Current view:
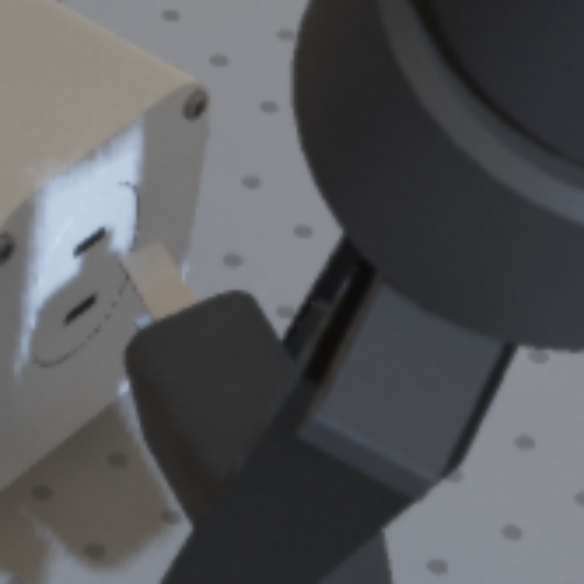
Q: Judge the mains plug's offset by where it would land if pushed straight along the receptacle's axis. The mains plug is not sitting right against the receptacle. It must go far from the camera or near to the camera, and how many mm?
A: Far from the camera, by 4.6 mm.
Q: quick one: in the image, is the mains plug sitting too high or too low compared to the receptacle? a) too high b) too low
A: a
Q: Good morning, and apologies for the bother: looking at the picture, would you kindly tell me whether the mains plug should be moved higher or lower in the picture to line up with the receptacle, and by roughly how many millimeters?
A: Lower, by 3.7 mm
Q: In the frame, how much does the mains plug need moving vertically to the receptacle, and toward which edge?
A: 3.7 mm, toward the bottom edge
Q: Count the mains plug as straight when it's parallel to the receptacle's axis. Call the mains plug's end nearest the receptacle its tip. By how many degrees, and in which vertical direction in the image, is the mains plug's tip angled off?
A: 20° up
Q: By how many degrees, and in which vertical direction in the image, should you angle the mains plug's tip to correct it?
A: 20° down
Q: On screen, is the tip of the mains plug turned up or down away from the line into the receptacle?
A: up
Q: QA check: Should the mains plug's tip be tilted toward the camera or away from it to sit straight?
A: The tip should be tilted 22° toward the camera.
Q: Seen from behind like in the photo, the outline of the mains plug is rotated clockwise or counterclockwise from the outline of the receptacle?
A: counterclockwise
